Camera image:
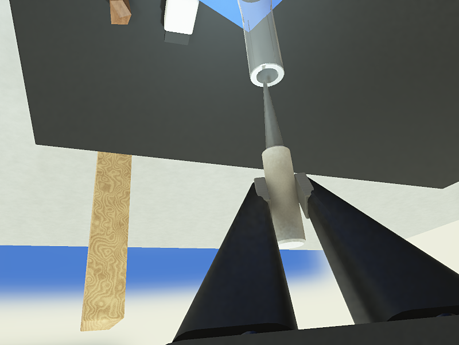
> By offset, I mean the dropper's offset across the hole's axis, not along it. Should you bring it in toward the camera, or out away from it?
Out away from it
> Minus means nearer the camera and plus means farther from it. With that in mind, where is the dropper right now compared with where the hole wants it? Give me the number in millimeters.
-2.3 mm
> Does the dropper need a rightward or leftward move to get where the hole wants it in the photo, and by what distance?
Rightward, 1.8 mm
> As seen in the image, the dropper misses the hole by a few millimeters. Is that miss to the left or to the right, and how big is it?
To the left, 1.8 mm
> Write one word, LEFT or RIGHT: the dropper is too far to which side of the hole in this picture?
LEFT
